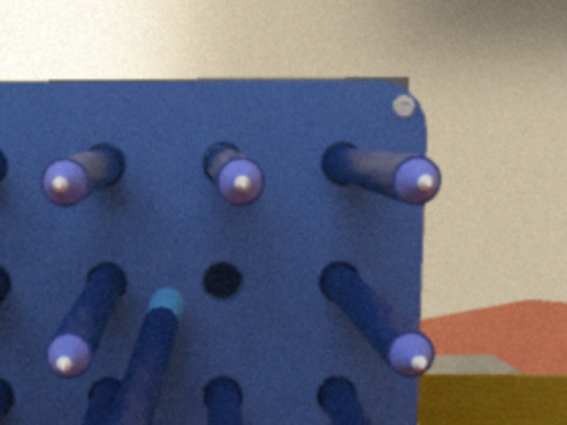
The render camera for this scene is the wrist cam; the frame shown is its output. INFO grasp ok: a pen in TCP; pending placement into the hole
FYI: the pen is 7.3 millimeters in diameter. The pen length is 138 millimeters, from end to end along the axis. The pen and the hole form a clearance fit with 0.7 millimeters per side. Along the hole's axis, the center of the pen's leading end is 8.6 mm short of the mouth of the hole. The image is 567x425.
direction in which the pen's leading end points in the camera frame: [0.10, -0.38, 0.92]
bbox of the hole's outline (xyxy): [203, 263, 242, 301]
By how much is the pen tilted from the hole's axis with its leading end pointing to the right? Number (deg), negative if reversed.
5
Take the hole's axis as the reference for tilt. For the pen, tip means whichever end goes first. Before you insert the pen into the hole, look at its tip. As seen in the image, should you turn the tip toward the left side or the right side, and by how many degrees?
The left side, 5 degrees
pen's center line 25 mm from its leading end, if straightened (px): (165, 318)
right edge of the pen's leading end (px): (179, 302)
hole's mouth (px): (222, 282)
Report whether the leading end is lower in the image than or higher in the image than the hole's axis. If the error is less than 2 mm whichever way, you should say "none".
lower
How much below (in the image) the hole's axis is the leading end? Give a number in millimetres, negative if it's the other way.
3.4
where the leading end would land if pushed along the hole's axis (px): (168, 297)
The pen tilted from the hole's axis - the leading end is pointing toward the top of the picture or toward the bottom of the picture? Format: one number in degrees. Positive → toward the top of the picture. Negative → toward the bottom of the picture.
10
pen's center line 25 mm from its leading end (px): (155, 340)
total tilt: 11°
